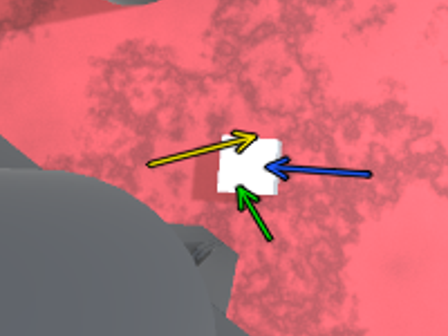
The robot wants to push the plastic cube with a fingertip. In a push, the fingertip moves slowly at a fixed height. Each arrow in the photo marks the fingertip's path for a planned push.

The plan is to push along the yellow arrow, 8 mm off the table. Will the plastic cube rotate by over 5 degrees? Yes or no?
Yes
